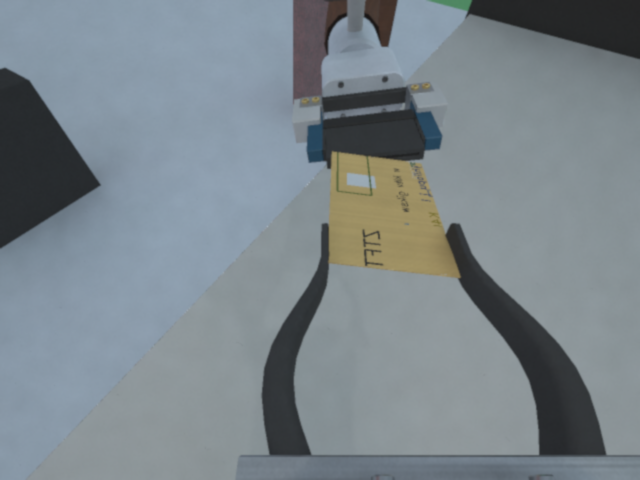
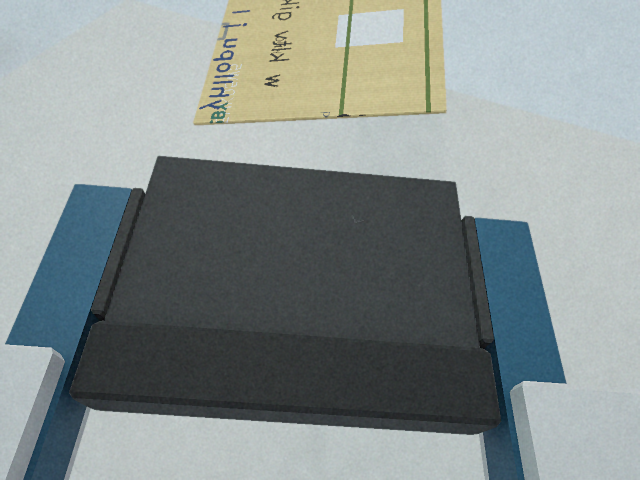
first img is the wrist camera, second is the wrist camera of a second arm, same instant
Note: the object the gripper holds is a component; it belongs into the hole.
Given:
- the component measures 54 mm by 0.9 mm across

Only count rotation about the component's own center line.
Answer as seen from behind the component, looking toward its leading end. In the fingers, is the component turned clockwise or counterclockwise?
clockwise
